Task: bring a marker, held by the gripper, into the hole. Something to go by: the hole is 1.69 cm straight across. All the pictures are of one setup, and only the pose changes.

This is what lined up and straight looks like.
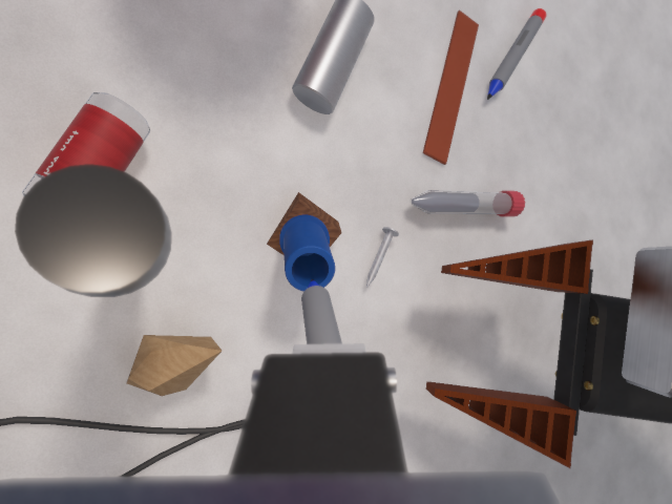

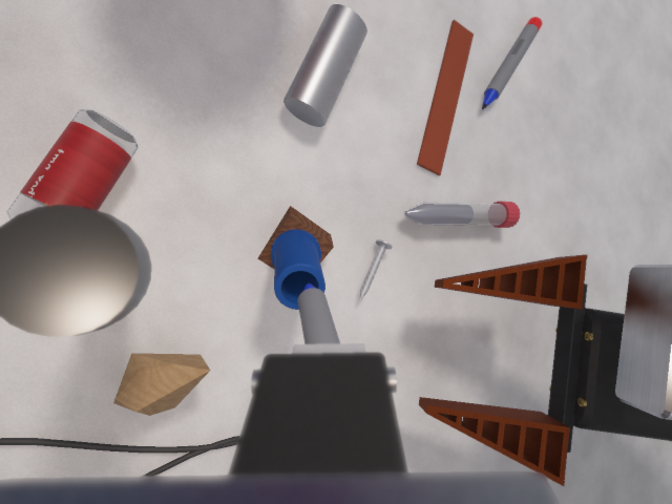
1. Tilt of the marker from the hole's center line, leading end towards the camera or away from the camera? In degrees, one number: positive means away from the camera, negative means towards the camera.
1
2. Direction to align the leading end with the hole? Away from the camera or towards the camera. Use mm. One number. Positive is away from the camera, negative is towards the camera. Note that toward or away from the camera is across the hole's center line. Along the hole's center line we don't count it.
5.0
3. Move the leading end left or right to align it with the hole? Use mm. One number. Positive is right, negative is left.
-3.7
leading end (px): (307, 283)
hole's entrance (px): (300, 287)
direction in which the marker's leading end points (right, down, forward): [-0.17, -0.36, 0.92]
